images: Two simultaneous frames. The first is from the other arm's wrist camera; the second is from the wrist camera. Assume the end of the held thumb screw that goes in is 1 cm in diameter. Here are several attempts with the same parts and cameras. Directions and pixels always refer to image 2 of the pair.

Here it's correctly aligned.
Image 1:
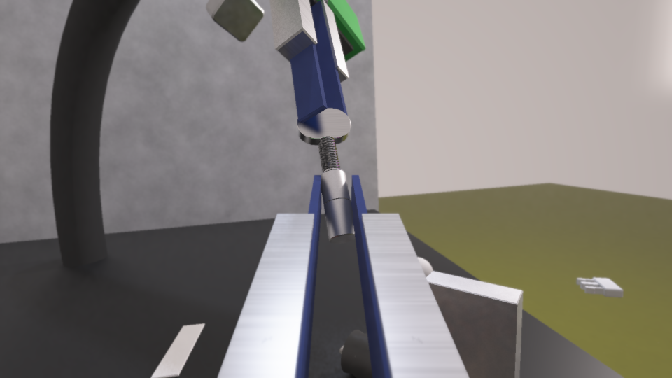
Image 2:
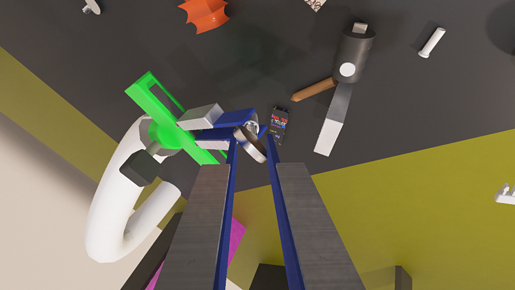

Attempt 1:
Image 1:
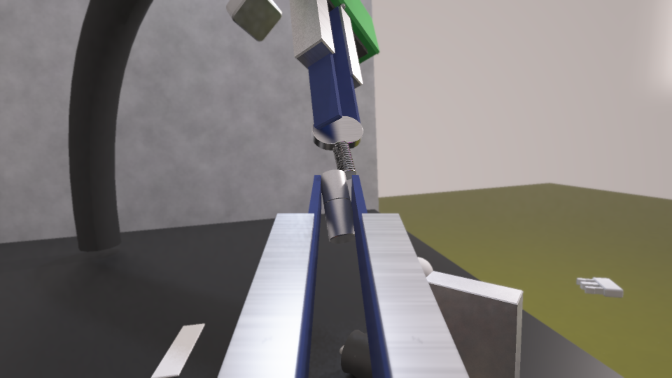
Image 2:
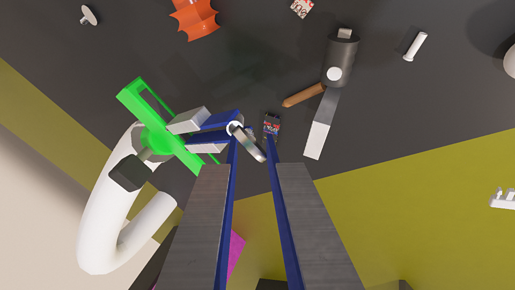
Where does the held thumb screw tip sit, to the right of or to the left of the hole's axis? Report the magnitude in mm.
Right, 11.0 mm
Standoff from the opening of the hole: 2.9 mm
